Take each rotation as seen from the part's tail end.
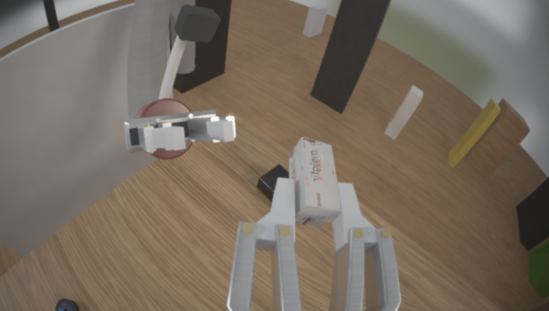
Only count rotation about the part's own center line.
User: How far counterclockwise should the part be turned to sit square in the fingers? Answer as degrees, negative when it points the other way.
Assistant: 14

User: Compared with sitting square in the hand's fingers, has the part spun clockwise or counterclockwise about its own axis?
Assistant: Clockwise
